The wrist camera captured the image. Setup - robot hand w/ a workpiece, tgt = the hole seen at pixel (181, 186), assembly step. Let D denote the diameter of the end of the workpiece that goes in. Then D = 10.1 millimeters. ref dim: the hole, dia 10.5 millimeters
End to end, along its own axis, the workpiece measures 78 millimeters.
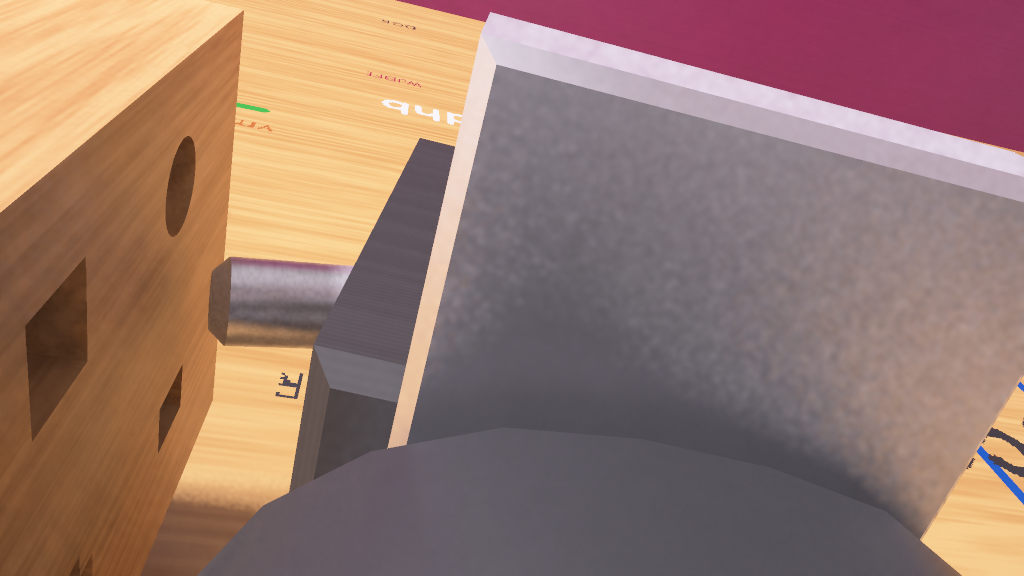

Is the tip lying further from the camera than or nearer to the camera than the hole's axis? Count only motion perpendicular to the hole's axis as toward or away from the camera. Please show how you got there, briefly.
Tip at [210, 300], hole at [181, 186]
Gap along the axis ≈ 3.6 mm
Pushed straight in, it lands at [176, 294]
Its miss has a component of 14.8 px further from the camera
Scale that way ≈ 2.24 px/mm
Offset = 14.8 / 2.24 = 6.6 mm
Answer: further

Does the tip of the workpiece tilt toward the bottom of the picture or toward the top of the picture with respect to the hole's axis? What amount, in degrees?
6° down

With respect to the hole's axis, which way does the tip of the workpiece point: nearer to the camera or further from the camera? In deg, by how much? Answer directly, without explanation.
13° nearer

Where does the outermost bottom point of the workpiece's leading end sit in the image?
[208, 329]

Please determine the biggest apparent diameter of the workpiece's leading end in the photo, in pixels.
59

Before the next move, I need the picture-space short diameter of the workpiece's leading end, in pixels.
3

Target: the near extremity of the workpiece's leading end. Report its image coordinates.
[211, 301]

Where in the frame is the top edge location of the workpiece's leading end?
[212, 270]

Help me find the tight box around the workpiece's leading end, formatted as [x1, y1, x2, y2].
[207, 270, 212, 329]

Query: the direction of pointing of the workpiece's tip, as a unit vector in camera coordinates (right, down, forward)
[-0.91, -0.06, -0.40]

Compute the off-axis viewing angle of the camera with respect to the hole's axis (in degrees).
77
